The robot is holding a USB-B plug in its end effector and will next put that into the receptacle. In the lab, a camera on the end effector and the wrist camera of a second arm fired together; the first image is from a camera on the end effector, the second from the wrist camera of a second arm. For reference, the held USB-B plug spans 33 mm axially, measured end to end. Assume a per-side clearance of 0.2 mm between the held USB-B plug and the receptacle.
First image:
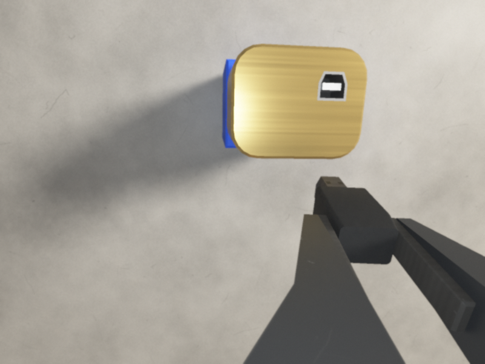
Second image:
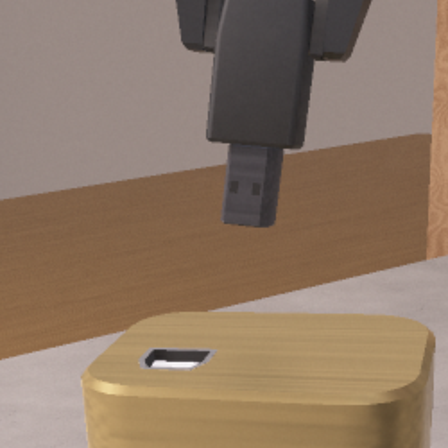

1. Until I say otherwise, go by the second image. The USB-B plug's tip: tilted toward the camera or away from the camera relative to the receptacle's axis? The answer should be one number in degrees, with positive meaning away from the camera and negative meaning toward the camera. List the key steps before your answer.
If it were straight, the USB-B plug would be seen about 79° from end-on
It's seen about 86° from end-on
Its back end leans 86 - 79 = 7° away from the camera, so its tip points toward the camera
Final answer: -7
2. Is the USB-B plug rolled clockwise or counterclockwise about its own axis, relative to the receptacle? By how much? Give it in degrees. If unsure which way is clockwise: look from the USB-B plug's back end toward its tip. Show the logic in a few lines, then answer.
Across its tip, its midline runs from x=221, y=221 to x=270, y=227
Matched to the receptacle, that would run from x=221, y=221 to x=270, y=227
So it's rolled about 0°
Final answer: 0°
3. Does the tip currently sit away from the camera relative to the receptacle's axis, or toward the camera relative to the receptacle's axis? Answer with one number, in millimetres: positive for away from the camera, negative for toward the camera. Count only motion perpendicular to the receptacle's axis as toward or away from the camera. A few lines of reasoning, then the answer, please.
The second image: tip at x=245, y=224, receptacle at x=174, y=358
The first image: tip at x=327, y=186, receptacle at x=332, y=86
Let g be the gap along the axis, d the offset away from the second image's camera, and s the offset to the right in the second image
s ≈ 11.3 mm
In the second image it looks 20.5 mm out along the axis: 0.95 g + 0.31 d - 0.01 s = 20.5
In the first image it looks 30.1 mm across the axis (down is positive): 1.0 d + 0.03 s = 30.1
Solving: g = 12.0 mm, d = 29.8 mm
Final answer: 29.8
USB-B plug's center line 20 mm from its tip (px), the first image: x=347, y=216
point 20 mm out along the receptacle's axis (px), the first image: x=362, y=80
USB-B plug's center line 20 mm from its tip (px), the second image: x=261, y=91
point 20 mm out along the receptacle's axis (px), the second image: x=166, y=212
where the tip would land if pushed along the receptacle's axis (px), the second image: x=248, y=298
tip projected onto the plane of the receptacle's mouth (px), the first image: x=315, y=178
